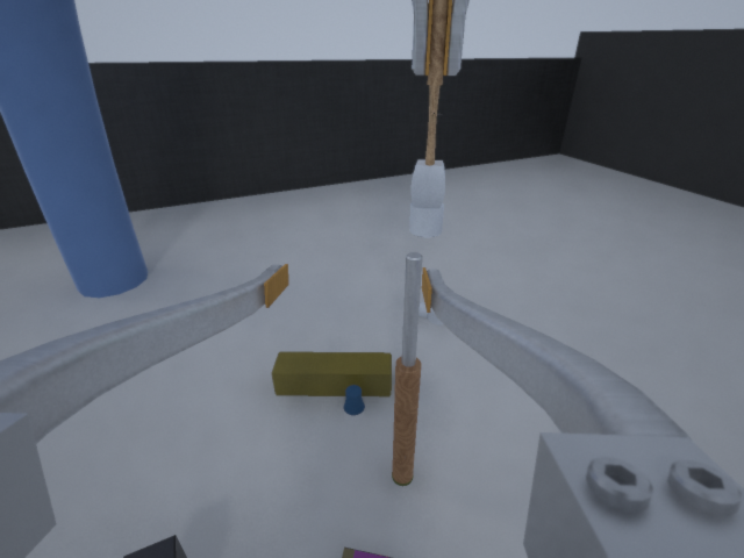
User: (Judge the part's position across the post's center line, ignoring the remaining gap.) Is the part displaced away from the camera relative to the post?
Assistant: Yes

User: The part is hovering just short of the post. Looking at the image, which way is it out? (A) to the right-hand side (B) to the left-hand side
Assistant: A

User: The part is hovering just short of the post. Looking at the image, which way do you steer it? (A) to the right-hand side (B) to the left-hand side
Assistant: B

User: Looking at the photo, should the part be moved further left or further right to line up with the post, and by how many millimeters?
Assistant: Further left, 4.2 mm

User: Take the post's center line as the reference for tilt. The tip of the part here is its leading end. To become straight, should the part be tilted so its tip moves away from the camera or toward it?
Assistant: It should be tilted so its tip moves away from the camera.

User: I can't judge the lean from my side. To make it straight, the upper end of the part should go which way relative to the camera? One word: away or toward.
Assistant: toward

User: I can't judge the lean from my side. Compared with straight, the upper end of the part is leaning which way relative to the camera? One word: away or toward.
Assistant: away
